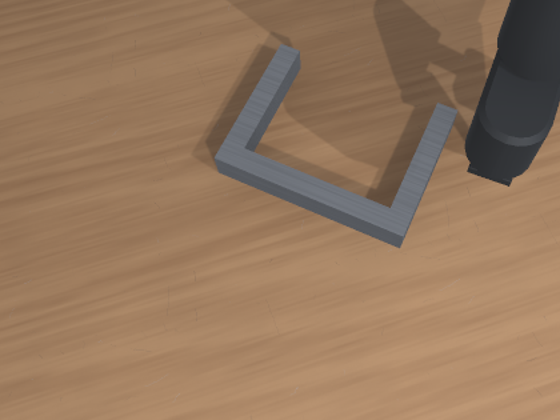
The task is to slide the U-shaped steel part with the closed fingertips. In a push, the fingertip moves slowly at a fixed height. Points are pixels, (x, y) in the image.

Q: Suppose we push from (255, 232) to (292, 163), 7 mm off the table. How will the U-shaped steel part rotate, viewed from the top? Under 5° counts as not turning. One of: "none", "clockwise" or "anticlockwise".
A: clockwise
